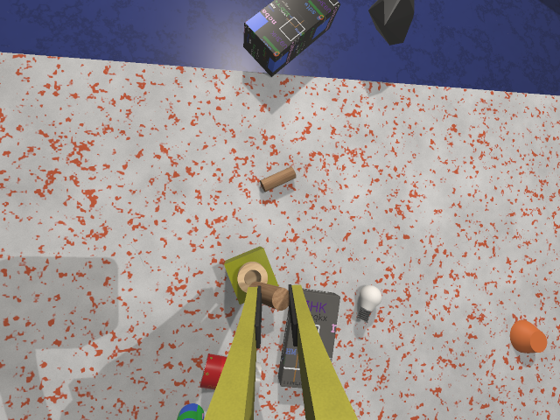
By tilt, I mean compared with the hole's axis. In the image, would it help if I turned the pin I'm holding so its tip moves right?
Yes
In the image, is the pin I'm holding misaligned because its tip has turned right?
No
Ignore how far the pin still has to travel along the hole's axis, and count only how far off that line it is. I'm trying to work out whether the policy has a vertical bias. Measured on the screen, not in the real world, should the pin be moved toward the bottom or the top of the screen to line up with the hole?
Top
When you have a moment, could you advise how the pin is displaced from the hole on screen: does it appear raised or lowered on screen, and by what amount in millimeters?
Lowered, 4 mm
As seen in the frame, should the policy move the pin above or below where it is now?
Above
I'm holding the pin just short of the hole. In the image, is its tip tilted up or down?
Down
